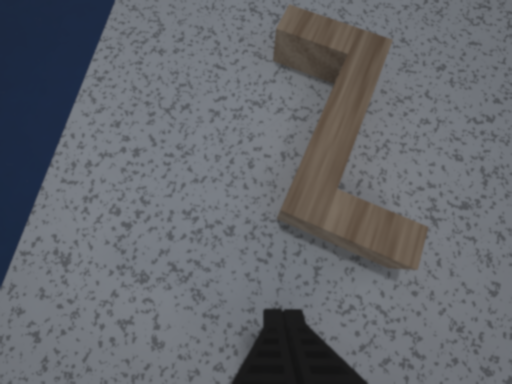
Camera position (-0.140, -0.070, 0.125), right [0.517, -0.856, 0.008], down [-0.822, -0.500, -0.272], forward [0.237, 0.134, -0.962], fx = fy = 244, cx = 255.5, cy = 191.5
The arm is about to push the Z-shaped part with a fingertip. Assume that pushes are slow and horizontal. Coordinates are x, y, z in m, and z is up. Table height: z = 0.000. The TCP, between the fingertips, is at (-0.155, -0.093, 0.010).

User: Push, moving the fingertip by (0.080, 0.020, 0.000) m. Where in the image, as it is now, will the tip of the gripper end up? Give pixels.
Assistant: (326, 152)

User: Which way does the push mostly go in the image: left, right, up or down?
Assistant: up

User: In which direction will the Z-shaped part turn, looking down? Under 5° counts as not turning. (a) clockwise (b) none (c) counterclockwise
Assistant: b
